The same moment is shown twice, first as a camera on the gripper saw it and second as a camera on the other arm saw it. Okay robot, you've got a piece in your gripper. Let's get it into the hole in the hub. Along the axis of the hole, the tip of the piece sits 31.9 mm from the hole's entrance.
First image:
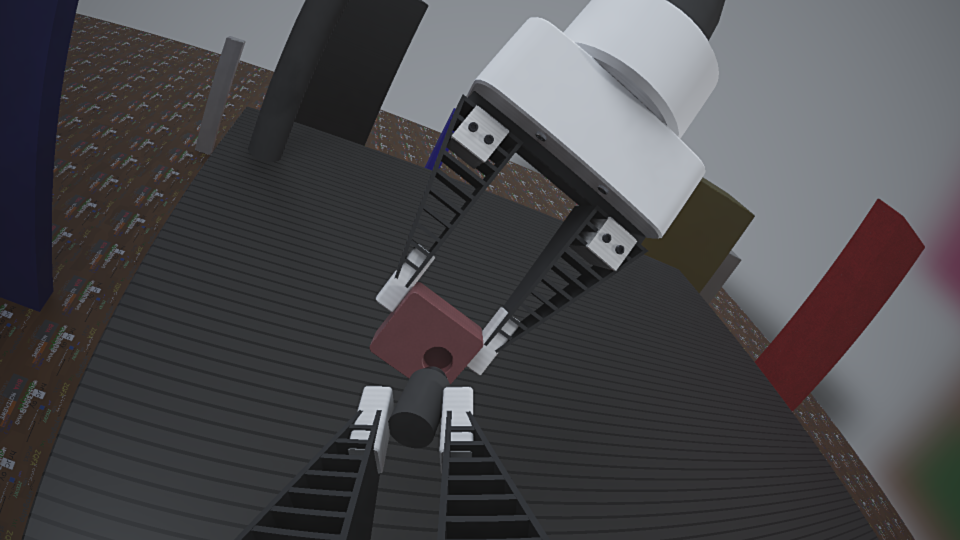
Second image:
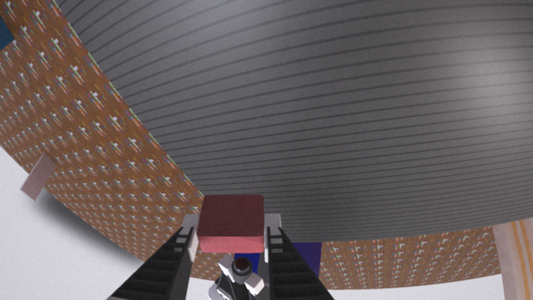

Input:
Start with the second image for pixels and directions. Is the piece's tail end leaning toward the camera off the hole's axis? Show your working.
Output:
Tip at [241, 264]
20 mm back along its center line: [242, 271]
If it were straight, that would be at [243, 277]
The difference has a component of 5.7 px away from the camera
At about 1.1 px/mm, that's 5.7 / 1.1 = 5.2 mm
Its tail end leans asin(5.2 / 20) = 15° that way, so its tip points toward the camera
=> no

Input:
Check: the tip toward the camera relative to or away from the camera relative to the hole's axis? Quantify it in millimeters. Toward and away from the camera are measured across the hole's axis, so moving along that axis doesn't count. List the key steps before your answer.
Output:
The second image: tip at [241, 264], hole at [246, 228]
The first image: tip at [433, 377], hole at [437, 361]
Let g be the gap along the axis, d the offset away from the second image's camera, and s the offset to the right in the second image
s ≈ -5.7 mm
In the second image it looks 25.1 mm out along the axis: 0.64 g - 0.77 d - 0.02 s = 25.1
In the first image it looks 5.8 mm out along the axis: 0.42 g + 0.71 d + 0.57 s = 5.8
Solving: g = 31.8 mm, d = -6.0 mm
=> toward, 6.0 mm

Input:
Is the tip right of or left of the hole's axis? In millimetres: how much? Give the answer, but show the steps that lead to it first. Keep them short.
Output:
Tip at [241, 264], hole at [246, 228]
Gap along the axis ≈ 31.9 mm
Pushed straight in, it lands at [238, 236]
Its miss has a component of 9.2 px left
Scale that way ≈ 1.6 px/mm
Offset = 9.2 / 1.6 = 5.7 mm
=> left, 5.7 mm

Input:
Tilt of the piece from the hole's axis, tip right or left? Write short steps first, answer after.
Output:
Tip at [241, 264]
20 mm back along its center line: [242, 271]
If it were straight, that would be at [243, 277]
The difference has a component of 0.9 px left
At about 1.32 px/mm, that's 0.9 / 1.32 = 0.7 mm
Its tail end leans asin(0.7 / 20) = 2° that way, so its tip points right
=> right
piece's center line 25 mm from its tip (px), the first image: [414, 421]
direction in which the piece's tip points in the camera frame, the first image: [0.17, -0.39, 0.90]
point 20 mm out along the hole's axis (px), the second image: [248, 247]
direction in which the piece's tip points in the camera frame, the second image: [0.06, -0.66, -0.75]
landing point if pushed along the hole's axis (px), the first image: [437, 343]
